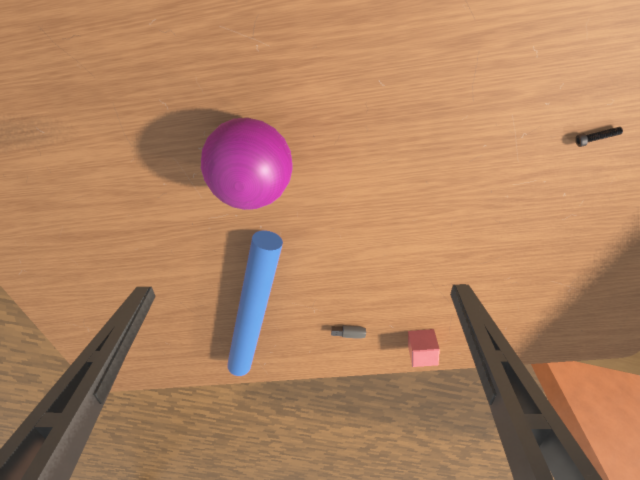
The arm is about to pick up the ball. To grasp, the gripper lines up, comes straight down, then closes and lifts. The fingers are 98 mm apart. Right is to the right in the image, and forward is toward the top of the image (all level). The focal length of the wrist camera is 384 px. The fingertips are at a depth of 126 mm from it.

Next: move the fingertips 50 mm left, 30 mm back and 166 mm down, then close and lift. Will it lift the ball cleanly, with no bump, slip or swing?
Yes.

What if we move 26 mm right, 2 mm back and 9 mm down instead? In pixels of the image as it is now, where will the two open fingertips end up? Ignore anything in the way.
(237, 277) and (517, 275)
